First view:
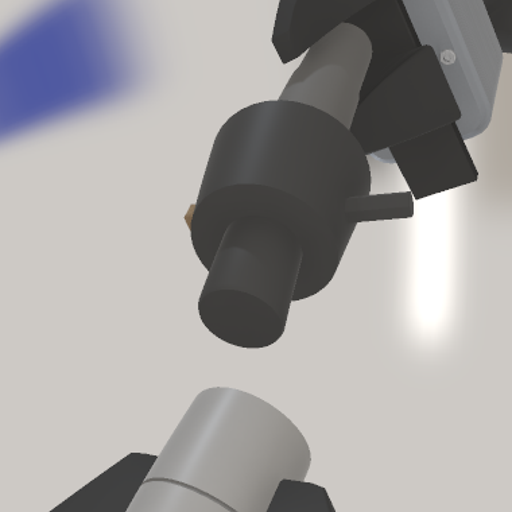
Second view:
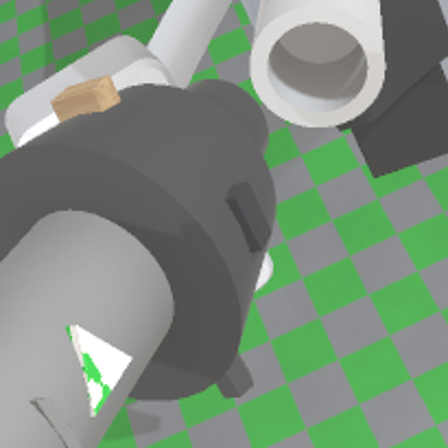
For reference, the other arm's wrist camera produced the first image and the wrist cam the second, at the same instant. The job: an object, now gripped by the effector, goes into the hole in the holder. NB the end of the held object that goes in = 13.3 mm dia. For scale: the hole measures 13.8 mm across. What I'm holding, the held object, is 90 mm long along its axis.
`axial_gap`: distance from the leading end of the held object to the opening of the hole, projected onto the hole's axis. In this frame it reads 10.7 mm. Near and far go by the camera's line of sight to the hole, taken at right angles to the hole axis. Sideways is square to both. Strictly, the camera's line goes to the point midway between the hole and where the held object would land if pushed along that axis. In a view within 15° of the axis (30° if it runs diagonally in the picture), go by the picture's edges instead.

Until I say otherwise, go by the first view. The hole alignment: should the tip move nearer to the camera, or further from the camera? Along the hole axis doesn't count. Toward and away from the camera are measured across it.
further
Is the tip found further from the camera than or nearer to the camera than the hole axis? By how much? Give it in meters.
0.0075 m nearer
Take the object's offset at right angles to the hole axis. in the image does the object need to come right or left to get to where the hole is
right
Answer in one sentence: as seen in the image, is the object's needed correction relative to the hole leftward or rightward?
Its needed correction is rightward.
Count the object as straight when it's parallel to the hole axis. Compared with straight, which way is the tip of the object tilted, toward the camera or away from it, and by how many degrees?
Away from the camera, 5°
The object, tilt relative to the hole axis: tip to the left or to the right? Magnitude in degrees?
16 degrees right
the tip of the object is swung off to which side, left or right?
right
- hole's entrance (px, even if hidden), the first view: [249, 437]
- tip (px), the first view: [239, 320]
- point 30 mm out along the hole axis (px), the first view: [319, 313]
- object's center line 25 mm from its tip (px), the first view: [276, 207]
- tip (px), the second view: [222, 124]
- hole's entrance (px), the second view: [317, 68]
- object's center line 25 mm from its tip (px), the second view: [136, 232]
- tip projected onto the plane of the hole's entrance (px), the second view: [230, 84]
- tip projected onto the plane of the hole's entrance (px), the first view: [205, 368]
